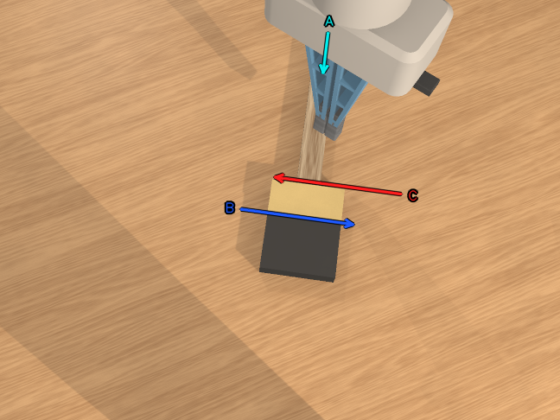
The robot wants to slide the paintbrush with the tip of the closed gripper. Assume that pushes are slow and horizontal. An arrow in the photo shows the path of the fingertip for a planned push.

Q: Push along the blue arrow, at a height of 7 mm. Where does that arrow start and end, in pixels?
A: From (241, 209) to (352, 224)

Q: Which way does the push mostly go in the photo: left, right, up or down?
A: right

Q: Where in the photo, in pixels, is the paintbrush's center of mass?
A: (308, 184)

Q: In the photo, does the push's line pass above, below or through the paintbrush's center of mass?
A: Below it

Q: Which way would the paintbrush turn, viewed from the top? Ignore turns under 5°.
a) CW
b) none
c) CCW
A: c
